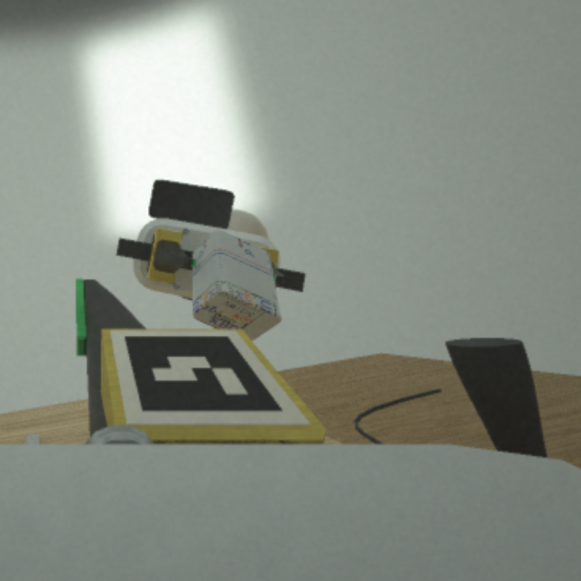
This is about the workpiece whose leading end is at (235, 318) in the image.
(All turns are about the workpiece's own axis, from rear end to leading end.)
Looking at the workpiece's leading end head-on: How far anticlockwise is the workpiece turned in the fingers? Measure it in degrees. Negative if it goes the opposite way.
-19
